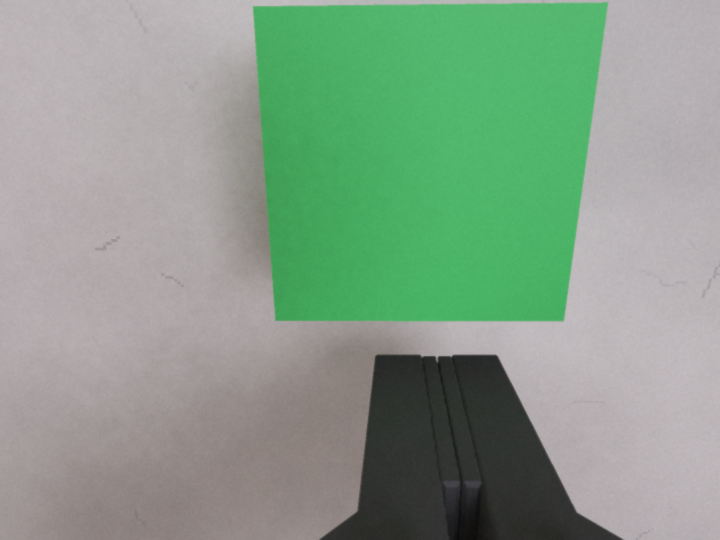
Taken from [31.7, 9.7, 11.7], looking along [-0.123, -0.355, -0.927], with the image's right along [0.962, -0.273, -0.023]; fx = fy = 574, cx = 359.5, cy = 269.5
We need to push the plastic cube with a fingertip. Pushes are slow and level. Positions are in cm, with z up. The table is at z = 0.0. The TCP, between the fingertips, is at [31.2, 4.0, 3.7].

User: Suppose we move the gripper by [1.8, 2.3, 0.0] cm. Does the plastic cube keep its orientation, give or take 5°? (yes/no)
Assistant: no
